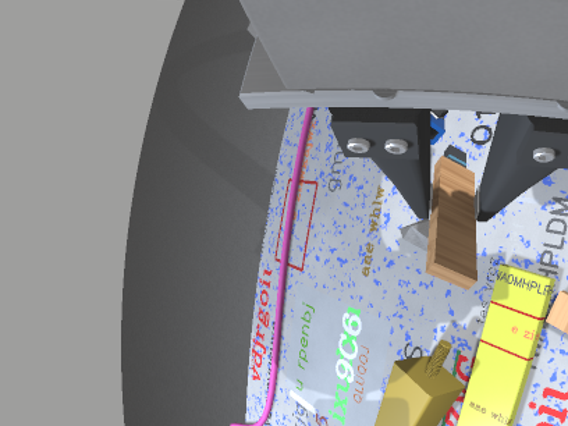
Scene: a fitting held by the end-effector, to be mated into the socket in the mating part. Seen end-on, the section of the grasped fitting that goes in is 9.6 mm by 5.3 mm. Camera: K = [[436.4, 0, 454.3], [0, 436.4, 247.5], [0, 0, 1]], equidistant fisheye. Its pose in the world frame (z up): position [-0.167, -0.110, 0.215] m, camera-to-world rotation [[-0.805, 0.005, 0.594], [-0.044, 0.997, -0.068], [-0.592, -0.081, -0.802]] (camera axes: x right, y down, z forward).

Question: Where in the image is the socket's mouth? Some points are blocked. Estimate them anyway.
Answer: (428, 130)
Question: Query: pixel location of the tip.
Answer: (455, 152)
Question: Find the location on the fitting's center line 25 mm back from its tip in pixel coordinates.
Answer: (454, 182)
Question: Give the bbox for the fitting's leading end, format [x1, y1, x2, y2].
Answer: [444, 144, 465, 159]
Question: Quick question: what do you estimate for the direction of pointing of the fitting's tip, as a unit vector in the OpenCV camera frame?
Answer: [0.02, -0.72, 0.70]
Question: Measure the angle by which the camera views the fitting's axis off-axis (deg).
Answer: 33.2°
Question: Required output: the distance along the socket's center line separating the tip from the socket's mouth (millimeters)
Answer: 18 mm
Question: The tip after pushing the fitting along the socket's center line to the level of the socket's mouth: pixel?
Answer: (453, 136)
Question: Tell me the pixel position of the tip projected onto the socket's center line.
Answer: (428, 146)
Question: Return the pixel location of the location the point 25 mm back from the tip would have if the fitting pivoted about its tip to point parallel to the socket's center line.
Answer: (457, 178)
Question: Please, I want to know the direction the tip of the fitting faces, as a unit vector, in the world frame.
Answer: [0.40, -0.76, -0.51]
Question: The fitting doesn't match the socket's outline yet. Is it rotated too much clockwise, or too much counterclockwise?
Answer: It's rotated too much counterclockwise.
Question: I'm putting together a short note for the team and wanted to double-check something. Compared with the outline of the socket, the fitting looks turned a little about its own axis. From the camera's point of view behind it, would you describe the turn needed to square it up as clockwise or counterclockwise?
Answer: Clockwise
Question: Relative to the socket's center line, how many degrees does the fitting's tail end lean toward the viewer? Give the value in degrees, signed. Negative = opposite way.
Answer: -5.7
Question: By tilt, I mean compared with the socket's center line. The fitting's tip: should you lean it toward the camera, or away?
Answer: away
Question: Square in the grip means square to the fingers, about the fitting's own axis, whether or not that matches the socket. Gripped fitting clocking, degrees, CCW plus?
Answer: -29.0°
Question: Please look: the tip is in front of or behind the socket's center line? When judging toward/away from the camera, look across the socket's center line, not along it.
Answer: behind
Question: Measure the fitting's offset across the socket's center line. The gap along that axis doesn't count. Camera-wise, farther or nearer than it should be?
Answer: Farther
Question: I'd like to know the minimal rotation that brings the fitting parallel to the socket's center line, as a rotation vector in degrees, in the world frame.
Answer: [3, -2, 6]
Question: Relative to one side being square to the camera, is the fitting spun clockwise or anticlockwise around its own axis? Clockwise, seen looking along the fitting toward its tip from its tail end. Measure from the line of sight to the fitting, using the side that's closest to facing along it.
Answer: clockwise
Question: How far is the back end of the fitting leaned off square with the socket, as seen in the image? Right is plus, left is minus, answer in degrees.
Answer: -3.8°
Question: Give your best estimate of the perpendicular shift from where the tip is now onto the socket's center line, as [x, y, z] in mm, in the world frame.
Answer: [8.8, -1.6, 10.2]
